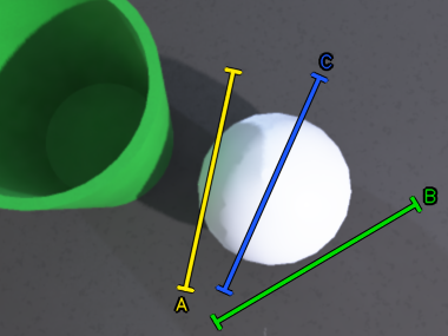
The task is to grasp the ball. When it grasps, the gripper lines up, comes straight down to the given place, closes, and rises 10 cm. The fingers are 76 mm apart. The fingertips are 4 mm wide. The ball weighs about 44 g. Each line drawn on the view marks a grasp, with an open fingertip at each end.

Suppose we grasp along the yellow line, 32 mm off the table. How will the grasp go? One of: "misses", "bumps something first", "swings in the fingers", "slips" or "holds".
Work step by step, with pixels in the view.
Open fingertips: [185, 289] and [233, 71]
Way in: clear.
The fingers overlap it by 11 mm from their tips.
They meet a corner or a slope.
That's too steep for friction to hold.
Answer: slips
